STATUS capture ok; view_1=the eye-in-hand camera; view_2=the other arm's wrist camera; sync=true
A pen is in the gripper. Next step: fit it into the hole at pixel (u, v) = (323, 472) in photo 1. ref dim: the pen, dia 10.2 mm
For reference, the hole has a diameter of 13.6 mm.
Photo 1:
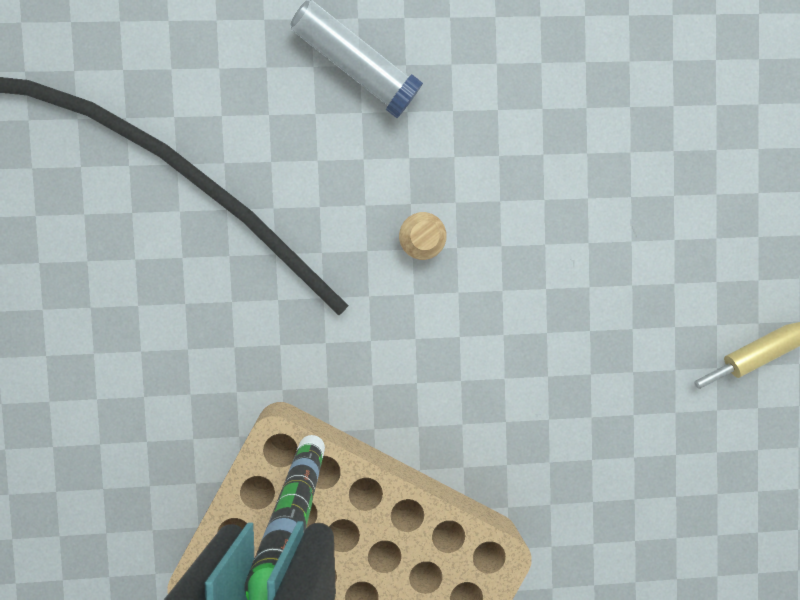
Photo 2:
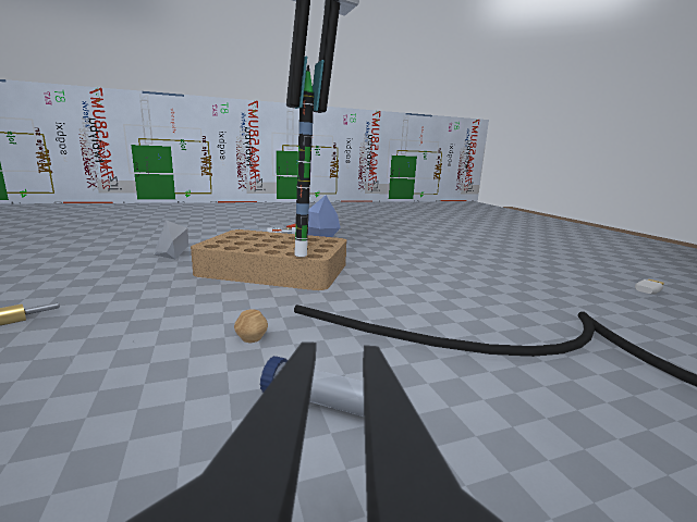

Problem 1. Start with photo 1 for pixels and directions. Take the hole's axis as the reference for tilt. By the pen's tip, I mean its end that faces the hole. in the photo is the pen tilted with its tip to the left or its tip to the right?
right

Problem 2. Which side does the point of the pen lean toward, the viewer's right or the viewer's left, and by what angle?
The viewer's right, 2°

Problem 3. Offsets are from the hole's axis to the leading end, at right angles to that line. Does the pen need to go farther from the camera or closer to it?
Farther from the camera, by 9.8 mm.

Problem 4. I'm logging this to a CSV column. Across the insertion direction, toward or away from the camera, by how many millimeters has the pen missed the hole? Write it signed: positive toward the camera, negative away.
9.8

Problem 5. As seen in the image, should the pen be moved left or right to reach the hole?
Right

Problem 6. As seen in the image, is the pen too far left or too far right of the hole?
Too far left

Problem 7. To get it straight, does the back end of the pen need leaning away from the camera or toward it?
Away from the camera
